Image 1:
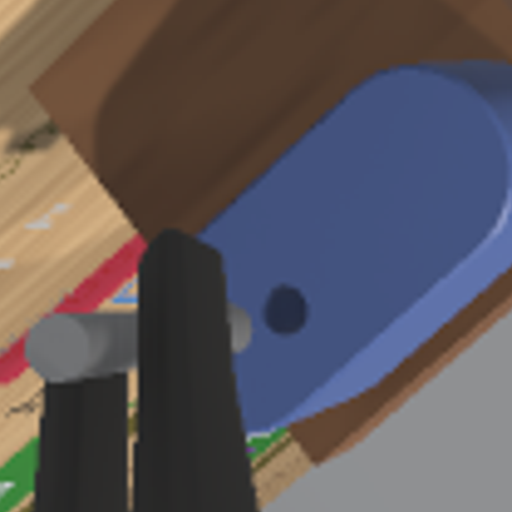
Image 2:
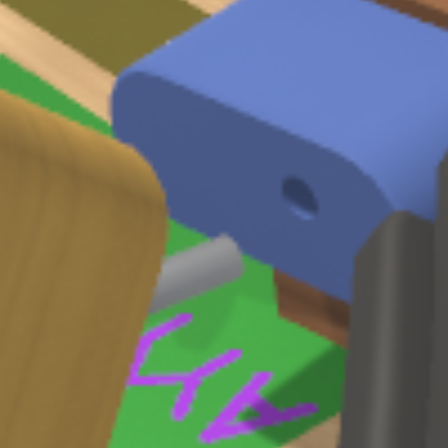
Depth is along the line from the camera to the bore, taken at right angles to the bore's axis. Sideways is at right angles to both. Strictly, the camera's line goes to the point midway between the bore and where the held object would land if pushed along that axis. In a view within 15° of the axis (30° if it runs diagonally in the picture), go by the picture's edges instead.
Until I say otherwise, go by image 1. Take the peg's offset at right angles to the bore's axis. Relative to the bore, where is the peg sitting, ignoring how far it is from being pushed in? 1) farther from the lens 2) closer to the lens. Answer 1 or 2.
1
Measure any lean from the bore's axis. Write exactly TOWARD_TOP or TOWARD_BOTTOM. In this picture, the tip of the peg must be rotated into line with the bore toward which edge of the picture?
TOWARD_TOP
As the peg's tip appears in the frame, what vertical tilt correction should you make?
Tip tilted up
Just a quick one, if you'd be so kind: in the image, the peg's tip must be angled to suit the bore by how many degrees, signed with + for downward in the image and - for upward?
-2°
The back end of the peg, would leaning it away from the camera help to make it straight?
Yes
